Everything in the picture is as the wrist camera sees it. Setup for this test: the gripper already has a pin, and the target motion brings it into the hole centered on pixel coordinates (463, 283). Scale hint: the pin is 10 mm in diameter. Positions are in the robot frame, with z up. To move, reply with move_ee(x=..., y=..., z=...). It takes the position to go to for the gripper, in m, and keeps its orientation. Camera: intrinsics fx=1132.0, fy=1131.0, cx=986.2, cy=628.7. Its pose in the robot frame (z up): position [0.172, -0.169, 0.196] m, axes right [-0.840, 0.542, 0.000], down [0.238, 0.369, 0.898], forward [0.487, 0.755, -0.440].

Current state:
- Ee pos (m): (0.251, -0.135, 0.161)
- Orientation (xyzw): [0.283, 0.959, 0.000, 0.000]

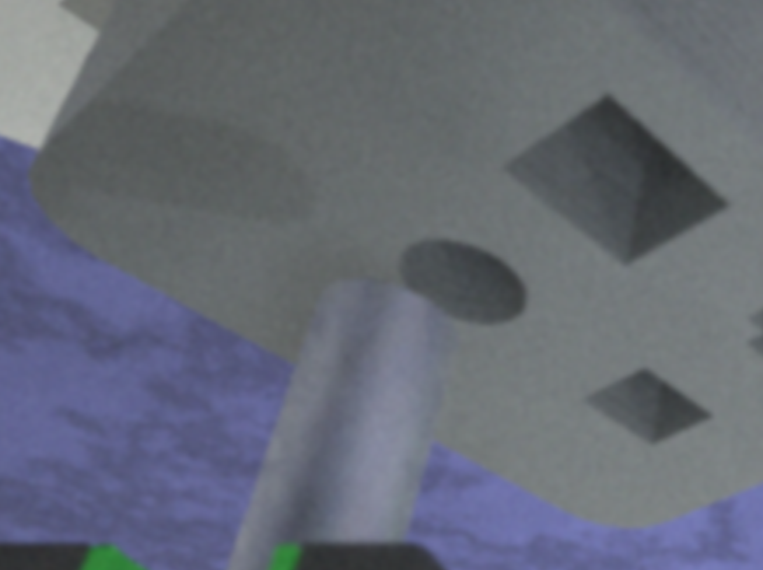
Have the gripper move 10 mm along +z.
move_ee(x=0.251, y=-0.135, z=0.171)
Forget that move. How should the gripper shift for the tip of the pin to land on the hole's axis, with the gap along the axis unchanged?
move_ee(x=0.256, y=-0.128, z=0.161)
